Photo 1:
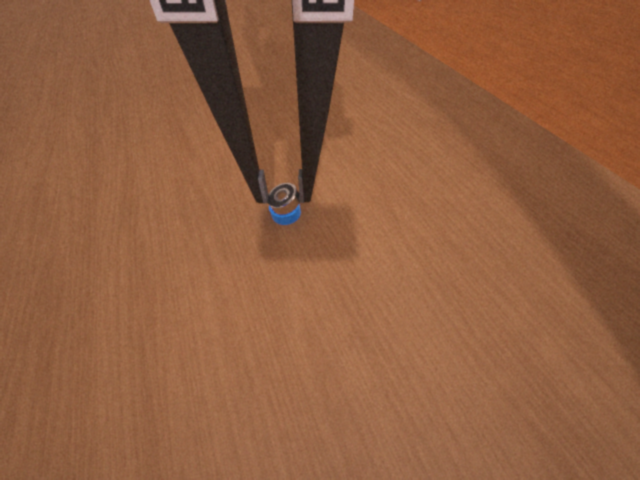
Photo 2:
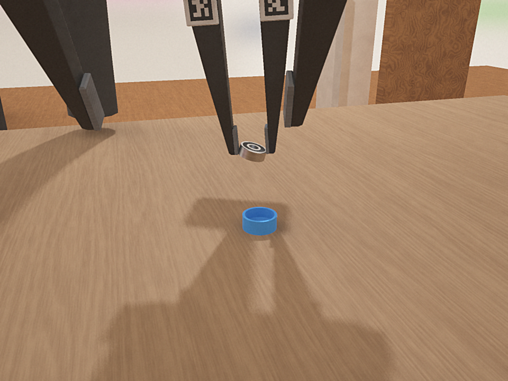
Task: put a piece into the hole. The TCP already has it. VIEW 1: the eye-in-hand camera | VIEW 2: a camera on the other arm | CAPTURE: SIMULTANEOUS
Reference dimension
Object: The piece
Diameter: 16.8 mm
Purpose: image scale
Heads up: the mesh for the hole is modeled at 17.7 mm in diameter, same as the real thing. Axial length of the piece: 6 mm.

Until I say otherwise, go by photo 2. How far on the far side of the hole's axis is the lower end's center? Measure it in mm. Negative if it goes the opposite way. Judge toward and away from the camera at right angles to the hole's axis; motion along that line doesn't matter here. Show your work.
Photo 2: lower end at (251, 155), hole at (259, 214)
Photo 1: lower end at (286, 201), hole at (284, 205)
Let g be the gap along the axis, d the offset away from photo 2's camera, and s the offset to the right in photo 2
s ≈ -5.2 mm
In photo 2 it looks 35.7 mm out along the axis: 0.9 g + 0.44 d = 35.7
In photo 1 it looks 1.3 mm out along the axis: 0.66 g - 0.74 d + 0.11 s = 1.3
Solving: g = 28.5 mm, d = 22.9 mm
Answer: 22.9

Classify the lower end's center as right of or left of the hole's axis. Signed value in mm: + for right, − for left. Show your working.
Lower end at (251, 155), hole at (259, 214)
Gap along the axis ≈ 28.6 mm
Pushed straight in, it lands at (251, 198)
Its miss has a component of 8.5 px left
Scale that way ≈ 1.63 px/mm
Offset = 8.5 / 1.63 = 5.2 mm
Answer: -5.2

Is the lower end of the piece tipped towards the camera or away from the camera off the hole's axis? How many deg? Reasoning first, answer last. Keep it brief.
Lower end at (251, 155)
10 mm back along its center line: (255, 141)
If it were straight, that would be at (251, 140)
The difference has a component of 0.2 px towards the camera
At about 0.48 px/mm, that's 0.2 / 0.48 = 0.4 mm
Its top leans asin(0.4 / 10) = 2° that way, so its lower end points away from the camera
Answer: 2° away

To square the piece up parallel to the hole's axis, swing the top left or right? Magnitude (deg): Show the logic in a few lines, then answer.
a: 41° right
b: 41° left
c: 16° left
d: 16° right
Lower end at (251, 155)
10 mm back along its center line: (255, 141)
If it were straight, that would be at (251, 140)
The difference has a component of 4.5 px right
At about 1.65 px/mm, that's 4.5 / 1.65 = 2.7 mm
Its top leans asin(2.7 / 10) = 16° that way, so its lower end points left
Answer: c
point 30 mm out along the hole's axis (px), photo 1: (274, 171)
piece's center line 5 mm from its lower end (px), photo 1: (282, 195)
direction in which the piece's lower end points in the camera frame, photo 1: [0.33, 0.51, 0.79]
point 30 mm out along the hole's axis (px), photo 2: (260, 166)
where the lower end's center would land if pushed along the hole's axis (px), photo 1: (294, 231)

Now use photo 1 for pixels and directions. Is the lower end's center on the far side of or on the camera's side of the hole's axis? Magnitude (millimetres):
23.2 mm to the camera's side

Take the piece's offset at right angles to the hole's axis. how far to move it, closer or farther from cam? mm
farther, 23.2 mm
